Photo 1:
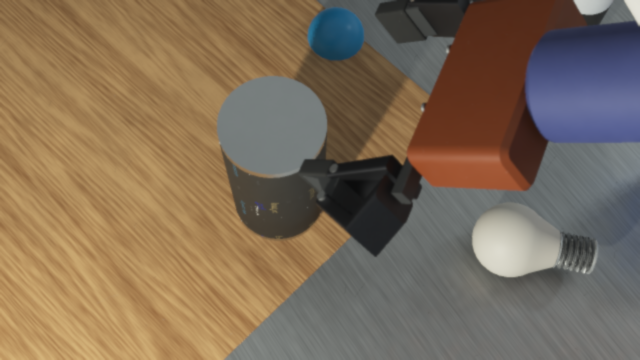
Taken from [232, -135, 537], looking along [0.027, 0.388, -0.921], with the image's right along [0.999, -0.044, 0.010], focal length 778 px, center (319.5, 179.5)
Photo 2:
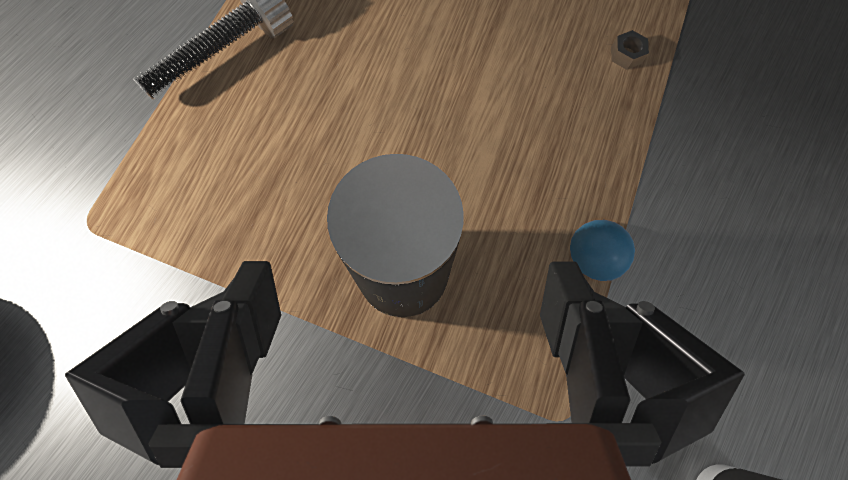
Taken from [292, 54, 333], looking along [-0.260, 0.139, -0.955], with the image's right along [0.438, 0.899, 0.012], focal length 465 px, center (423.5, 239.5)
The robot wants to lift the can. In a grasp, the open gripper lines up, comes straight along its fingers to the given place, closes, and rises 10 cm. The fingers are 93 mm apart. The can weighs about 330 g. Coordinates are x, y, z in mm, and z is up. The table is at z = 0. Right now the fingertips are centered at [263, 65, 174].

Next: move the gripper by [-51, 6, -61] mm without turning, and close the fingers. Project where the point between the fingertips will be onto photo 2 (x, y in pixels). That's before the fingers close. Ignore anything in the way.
[379, 217]

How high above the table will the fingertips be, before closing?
112 mm

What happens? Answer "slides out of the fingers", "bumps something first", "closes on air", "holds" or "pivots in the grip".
holds
